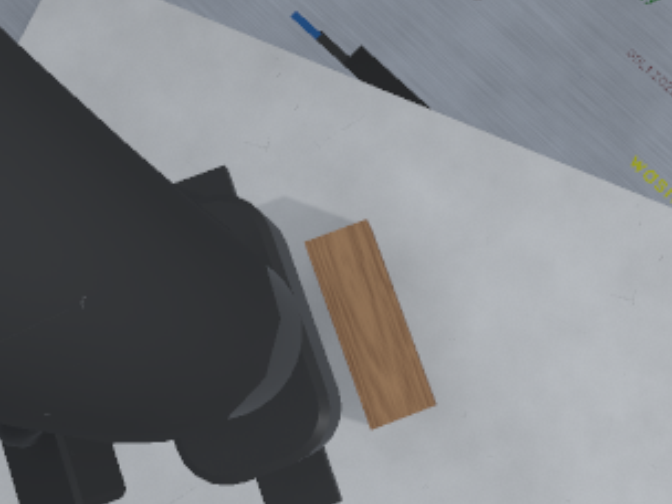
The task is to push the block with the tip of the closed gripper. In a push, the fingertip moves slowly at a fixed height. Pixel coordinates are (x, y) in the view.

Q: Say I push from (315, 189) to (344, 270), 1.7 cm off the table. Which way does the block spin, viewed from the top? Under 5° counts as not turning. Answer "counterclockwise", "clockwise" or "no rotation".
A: no rotation
